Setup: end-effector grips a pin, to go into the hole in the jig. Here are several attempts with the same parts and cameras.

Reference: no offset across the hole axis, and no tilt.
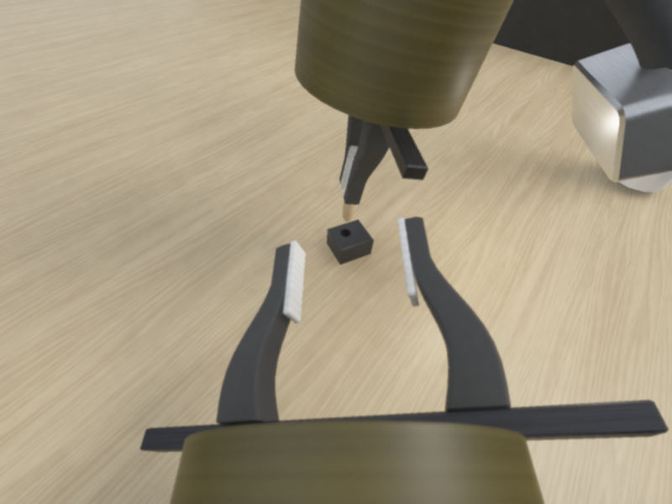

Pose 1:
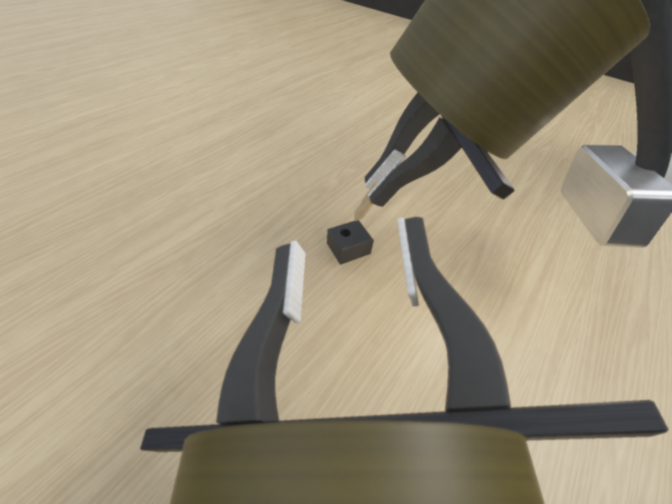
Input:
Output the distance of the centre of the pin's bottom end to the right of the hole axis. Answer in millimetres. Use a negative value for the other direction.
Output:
5.7
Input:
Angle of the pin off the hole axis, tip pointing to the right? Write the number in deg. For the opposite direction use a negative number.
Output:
-21
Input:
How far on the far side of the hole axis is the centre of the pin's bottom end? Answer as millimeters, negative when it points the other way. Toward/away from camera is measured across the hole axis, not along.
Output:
2.0
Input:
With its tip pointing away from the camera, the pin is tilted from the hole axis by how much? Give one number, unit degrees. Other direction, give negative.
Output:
-5
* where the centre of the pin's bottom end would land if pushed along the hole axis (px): (353, 231)
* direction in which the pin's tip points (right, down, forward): [-0.43, 0.62, 0.66]

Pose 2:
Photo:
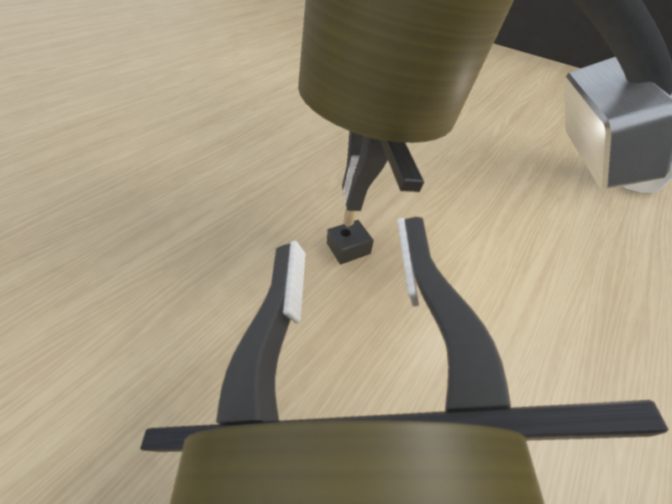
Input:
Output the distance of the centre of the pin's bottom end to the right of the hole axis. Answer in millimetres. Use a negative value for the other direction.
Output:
1.0
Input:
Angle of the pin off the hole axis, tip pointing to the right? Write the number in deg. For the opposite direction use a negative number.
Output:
-2
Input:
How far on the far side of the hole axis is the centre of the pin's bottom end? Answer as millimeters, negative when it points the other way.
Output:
3.3
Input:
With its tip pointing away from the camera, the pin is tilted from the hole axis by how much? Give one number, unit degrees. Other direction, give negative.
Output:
0
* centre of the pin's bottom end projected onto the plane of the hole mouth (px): (347, 229)
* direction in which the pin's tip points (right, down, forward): [-0.10, 0.65, 0.75]

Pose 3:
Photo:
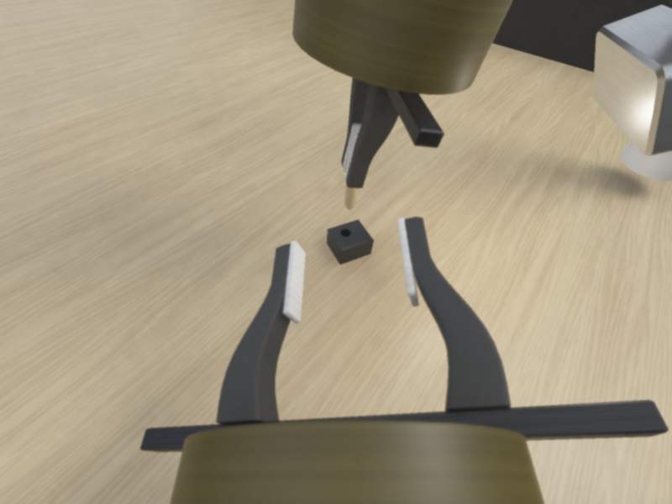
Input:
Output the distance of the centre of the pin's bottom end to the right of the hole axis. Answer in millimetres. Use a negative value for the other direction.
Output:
0.7
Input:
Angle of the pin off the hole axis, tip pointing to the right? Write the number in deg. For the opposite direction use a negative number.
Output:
1
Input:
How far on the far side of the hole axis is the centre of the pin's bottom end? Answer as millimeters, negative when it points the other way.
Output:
-4.9
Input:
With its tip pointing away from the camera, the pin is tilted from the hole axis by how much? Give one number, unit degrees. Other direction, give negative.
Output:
-3
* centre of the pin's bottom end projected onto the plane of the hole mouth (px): (345, 237)
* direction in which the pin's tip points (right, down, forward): [-0.06, 0.70, 0.72]

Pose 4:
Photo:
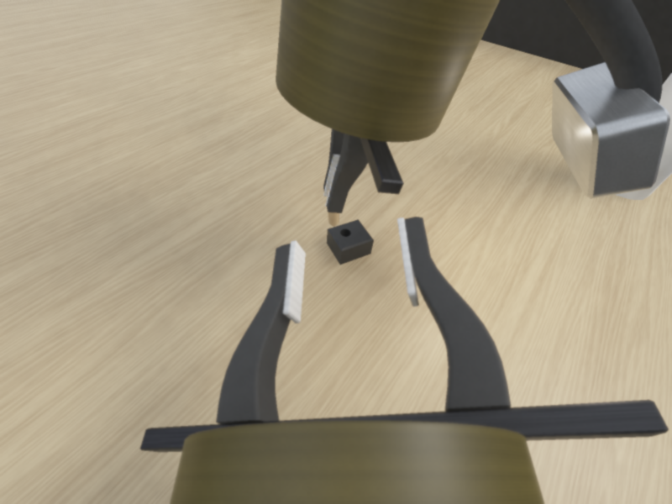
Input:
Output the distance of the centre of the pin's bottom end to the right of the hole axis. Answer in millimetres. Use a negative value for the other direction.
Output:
-8.7
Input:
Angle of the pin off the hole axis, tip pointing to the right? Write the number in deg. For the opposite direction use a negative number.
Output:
3
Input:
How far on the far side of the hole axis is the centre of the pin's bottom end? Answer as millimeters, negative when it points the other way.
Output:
-2.1
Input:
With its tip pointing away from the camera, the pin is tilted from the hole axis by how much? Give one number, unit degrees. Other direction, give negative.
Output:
5
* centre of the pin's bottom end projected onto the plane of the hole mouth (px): (333, 233)
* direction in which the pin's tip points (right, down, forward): [-0.01, 0.58, 0.81]

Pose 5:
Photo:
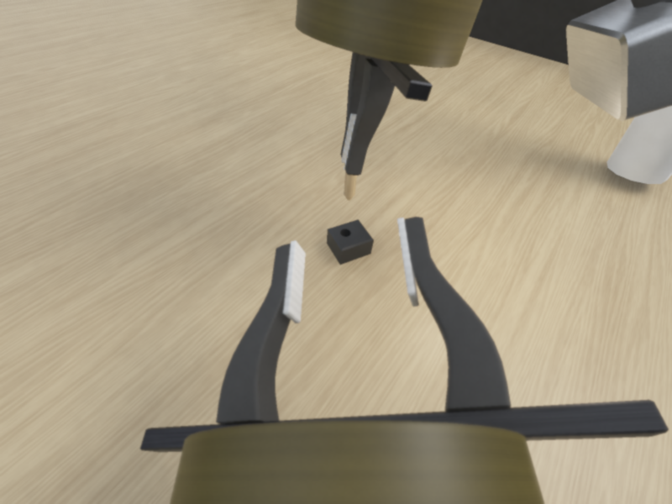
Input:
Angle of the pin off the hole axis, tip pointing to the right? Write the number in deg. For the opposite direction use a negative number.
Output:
1
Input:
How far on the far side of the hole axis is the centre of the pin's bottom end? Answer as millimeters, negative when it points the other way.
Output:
7.1
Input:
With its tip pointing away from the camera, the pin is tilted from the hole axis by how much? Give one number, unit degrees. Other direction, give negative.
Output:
-7
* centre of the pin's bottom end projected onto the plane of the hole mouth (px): (345, 225)
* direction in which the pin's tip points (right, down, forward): [-0.05, 0.74, 0.67]

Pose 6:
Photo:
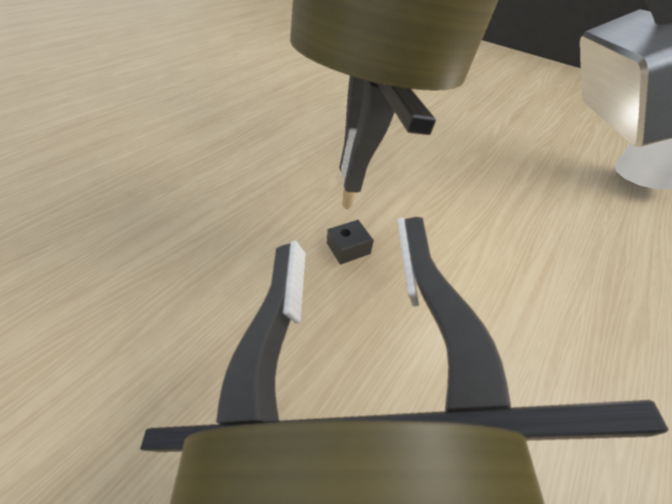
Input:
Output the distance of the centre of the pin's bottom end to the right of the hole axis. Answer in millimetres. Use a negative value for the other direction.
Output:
-1.2
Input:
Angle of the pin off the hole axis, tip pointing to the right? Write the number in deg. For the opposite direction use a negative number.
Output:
-1
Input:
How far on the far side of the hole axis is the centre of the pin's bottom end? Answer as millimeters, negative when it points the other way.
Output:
-0.3
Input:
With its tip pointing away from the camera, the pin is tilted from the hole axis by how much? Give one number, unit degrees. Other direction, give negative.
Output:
5
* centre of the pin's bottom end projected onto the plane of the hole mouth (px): (343, 232)
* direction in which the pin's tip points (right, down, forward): [-0.08, 0.58, 0.81]

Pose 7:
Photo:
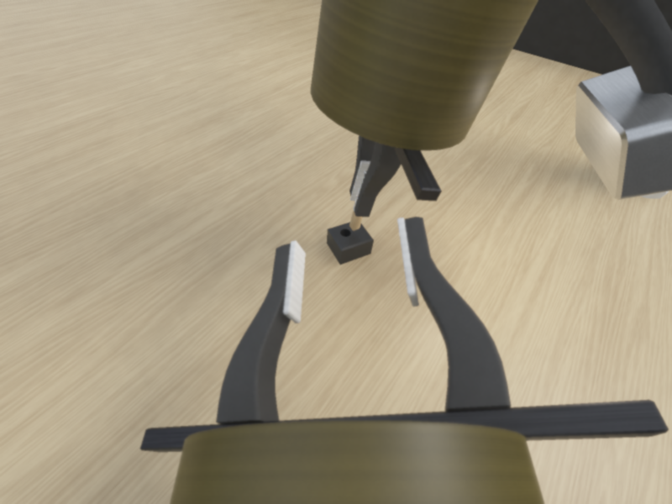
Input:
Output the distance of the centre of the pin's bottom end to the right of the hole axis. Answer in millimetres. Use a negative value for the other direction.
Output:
5.4
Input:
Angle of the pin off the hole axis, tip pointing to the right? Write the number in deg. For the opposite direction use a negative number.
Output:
-4
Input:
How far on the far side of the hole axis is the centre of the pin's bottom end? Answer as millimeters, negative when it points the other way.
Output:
1.4
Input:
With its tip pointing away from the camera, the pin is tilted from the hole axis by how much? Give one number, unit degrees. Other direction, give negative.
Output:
3
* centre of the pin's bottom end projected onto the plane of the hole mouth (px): (353, 232)
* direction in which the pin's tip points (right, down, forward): [-0.14, 0.61, 0.78]
